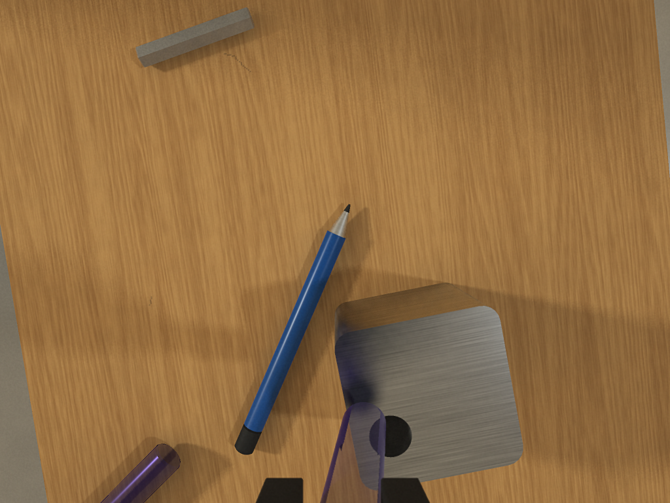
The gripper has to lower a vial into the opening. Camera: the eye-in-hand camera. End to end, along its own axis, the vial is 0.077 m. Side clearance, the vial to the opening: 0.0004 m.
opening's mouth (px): [390, 436]
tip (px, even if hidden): [364, 422]
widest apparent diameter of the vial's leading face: 40 px
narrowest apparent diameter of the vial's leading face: 38 px
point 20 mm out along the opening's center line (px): [396, 462]
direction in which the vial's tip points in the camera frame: [0.11, -0.05, 0.99]
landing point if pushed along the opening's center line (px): [362, 408]
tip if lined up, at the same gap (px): [394, 452]
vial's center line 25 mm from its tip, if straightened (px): [368, 456]
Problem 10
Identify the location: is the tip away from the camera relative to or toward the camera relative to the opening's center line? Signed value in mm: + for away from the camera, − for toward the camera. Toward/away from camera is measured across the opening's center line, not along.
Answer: -11.5
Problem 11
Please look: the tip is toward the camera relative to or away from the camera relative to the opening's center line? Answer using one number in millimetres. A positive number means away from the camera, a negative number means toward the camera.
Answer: -11.5
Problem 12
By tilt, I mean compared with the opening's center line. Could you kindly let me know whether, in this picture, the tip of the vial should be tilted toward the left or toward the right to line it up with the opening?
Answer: The tip should be tilted toward the left.
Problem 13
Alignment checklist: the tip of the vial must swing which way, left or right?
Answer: left
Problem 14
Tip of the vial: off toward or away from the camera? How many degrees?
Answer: Away, 2°
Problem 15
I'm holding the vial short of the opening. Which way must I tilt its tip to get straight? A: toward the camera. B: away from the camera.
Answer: A
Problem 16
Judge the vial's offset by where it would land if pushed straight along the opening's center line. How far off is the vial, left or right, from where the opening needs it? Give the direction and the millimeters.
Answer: 7.7 mm left
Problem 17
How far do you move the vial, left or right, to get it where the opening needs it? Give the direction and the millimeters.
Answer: 7.7 mm right
